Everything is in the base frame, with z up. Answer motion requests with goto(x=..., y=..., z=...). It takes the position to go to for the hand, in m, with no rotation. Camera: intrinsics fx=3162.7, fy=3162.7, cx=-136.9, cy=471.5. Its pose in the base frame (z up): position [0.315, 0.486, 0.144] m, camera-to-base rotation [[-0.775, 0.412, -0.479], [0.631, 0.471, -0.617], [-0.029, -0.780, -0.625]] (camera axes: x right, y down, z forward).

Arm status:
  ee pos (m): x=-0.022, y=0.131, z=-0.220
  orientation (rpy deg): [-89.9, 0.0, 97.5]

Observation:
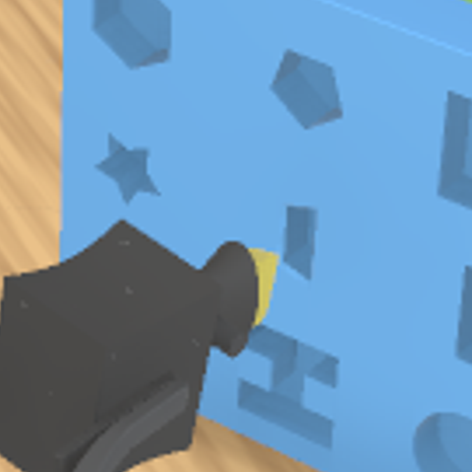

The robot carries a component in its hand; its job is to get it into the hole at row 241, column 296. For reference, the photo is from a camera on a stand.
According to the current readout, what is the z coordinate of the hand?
-0.220
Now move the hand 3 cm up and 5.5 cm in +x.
goto(x=0.033, y=0.131, z=-0.190)
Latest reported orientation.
[-89.9, 0.0, 97.5]
